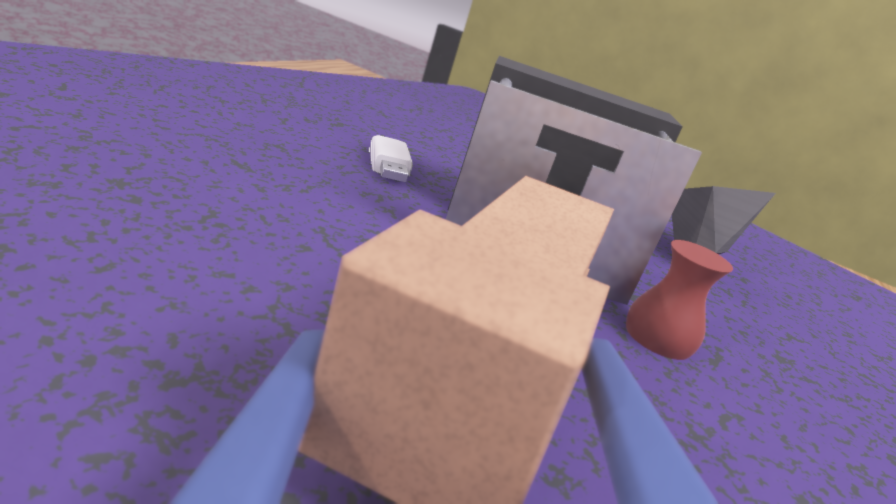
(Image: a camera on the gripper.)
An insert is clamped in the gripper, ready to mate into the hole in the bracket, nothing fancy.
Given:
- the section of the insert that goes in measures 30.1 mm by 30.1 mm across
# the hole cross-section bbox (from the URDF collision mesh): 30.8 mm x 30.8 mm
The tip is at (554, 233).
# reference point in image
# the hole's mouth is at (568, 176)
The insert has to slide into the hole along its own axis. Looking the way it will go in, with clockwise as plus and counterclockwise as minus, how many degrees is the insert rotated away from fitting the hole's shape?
-1.7°
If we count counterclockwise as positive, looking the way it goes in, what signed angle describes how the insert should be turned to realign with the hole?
-1.7°
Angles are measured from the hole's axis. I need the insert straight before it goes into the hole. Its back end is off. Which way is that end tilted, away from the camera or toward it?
Toward the camera.
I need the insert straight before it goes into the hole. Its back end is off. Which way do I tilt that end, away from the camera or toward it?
Away from the camera.
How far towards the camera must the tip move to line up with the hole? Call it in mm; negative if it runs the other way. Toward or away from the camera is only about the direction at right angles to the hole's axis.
9.4
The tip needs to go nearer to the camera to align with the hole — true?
yes
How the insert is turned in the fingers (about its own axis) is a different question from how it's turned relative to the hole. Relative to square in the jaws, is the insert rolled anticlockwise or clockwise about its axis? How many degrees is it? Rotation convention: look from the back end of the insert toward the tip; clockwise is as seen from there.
15.2 degrees clockwise
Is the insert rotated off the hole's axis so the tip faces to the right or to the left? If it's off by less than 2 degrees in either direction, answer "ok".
right
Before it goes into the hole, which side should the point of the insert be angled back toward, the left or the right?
It should be angled back toward the left.
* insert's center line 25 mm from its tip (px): (537, 255)
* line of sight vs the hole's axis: 16.5 degrees
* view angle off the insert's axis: 19.2 degrees
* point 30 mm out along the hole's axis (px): (572, 202)
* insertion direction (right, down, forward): [0.12, -0.39, 0.91]
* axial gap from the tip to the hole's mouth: 31.7 mm
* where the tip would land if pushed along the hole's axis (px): (552, 202)
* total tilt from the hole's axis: 13.7 degrees
